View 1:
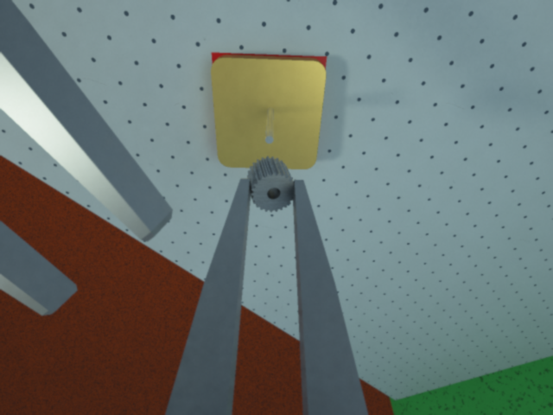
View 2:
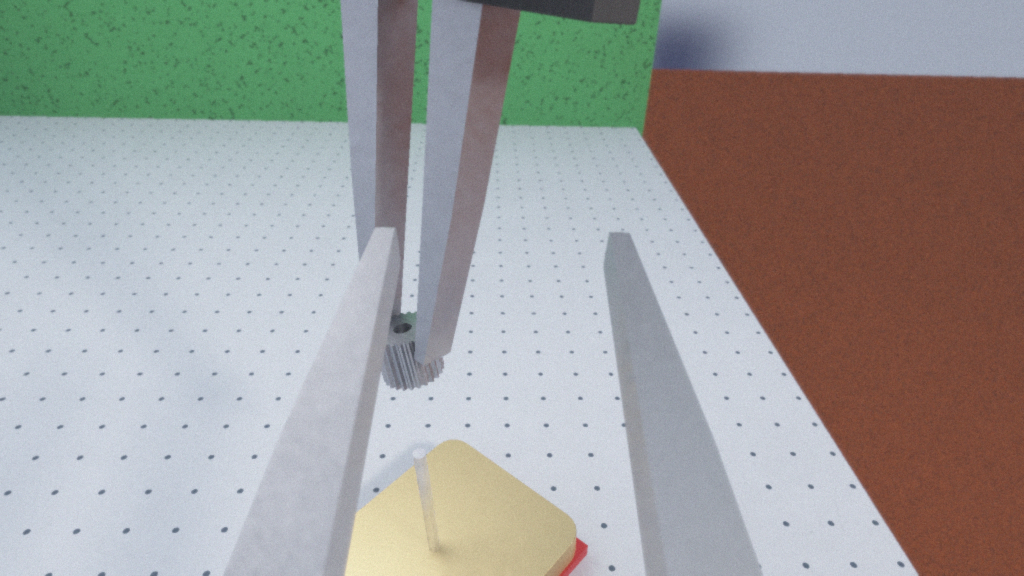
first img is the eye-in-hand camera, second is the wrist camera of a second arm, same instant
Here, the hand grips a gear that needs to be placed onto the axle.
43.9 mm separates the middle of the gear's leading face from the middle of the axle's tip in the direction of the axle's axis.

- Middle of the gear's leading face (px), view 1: [267, 175]
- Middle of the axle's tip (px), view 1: [269, 139]
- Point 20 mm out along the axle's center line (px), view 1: [268, 151]
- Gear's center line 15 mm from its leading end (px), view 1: [272, 188]
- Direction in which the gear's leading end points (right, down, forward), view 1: [-0.18, -0.56, 0.81]
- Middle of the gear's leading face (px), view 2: [414, 371]
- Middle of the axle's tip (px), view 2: [419, 453]
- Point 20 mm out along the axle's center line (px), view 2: [413, 420]
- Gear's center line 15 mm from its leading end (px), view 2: [405, 338]
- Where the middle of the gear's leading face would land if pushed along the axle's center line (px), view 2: [425, 447]
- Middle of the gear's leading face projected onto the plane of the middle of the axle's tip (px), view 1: [269, 145]
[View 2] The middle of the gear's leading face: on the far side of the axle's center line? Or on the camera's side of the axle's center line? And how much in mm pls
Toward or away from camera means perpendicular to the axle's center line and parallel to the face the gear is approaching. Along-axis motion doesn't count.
Far side, 2 mm
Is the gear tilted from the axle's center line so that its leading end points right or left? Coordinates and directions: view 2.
Right
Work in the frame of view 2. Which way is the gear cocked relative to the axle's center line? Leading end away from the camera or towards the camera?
Towards
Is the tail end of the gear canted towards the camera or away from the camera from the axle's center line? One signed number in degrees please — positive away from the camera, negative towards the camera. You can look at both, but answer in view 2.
9
